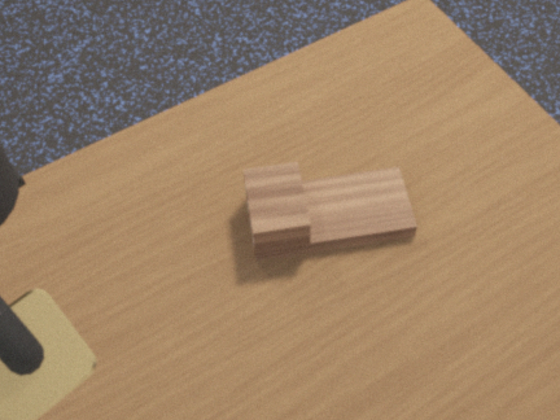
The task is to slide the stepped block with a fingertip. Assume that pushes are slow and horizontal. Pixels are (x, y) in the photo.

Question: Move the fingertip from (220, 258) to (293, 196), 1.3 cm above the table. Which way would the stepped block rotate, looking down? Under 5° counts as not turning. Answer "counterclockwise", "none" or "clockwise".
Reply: clockwise
